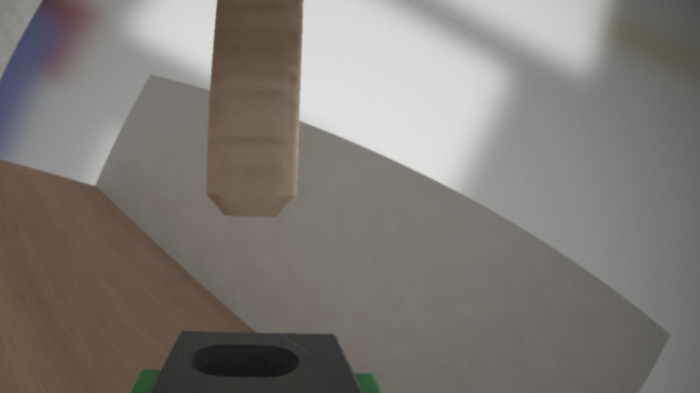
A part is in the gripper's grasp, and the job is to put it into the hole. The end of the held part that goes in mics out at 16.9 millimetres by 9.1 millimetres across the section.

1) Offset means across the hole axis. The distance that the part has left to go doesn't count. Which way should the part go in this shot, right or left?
It should go left.
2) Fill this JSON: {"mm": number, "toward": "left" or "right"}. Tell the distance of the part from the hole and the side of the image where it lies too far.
{"mm": 0.8, "toward": "right"}
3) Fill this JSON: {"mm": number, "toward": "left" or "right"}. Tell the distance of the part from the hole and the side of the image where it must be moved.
{"mm": 0.8, "toward": "left"}
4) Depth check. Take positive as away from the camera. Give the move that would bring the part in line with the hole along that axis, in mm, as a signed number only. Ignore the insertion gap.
-1.6
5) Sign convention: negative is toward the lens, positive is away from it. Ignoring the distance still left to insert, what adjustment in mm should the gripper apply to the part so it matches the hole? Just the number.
-1.6
